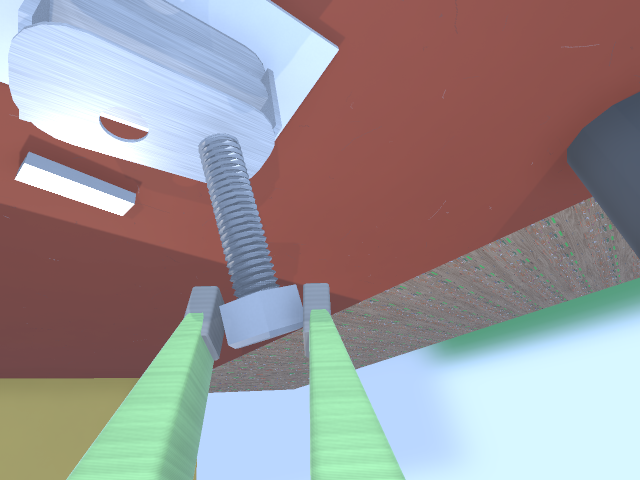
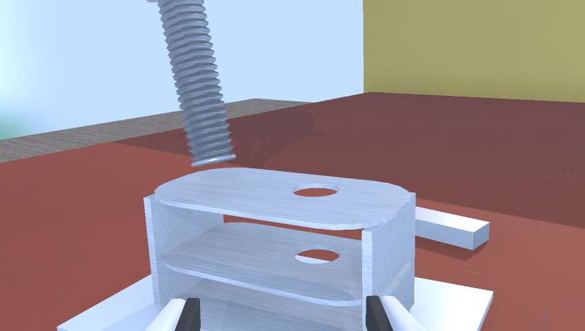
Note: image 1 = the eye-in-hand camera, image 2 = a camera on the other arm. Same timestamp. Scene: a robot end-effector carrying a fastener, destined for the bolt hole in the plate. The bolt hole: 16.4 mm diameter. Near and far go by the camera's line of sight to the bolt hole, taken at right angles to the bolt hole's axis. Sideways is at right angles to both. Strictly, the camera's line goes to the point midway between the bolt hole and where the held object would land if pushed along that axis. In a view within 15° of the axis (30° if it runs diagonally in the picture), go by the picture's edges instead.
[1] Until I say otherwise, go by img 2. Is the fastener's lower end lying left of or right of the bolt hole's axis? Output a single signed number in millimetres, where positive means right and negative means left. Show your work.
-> Tip at (214, 162), bolt hole at (315, 189)
Gap along the axis ≈ 10.6 mm
Pushed straight in, it lands at (216, 192)
Its miss has a component of 99.0 px left
Scale that way ≈ 2.9 px/mm
Offset = 99.0 / 2.9 = 34.1 mm
=> -34.1
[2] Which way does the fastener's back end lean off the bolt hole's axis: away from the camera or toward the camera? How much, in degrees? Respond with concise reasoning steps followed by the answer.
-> If it were straight, the fastener would be seen about 77° from end-on
It's seen about 93° from end-on
Its back end leans 93 - 77 = 16° away from the camera, so its tip points toward the camera
=> Away, 16°
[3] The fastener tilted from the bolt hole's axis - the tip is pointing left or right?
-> Right
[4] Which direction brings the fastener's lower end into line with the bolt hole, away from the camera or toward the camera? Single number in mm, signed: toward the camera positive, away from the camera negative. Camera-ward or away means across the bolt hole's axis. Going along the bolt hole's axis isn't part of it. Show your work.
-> Img 2: tip at (214, 162), bolt hole at (315, 189)
Img 1: tip at (218, 145), bolt hole at (124, 125)
Let g be the gap along the axis, d the offset away from img 2's camera, and s the offset to the right in img 2
s ≈ -34.1 mm
In img 2 it looks 10.2 mm out along the axis: 0.96 g + 0.28 d + 0.03 s = 10.2
In img 1 it looks 31.2 mm across the axis (right is positive): 0.5 d - 0.86 s = 31.2
Solving: g = 10.6 mm, d = 3.7 mm
=> 3.7
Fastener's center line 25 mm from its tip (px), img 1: (234, 202)
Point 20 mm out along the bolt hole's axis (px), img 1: (117, 163)
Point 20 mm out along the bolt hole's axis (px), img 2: (313, 132)
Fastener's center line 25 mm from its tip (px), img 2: (199, 91)
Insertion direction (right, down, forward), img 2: [0.04, 0.97, 0.23]
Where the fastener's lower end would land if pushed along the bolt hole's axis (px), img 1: (218, 126)
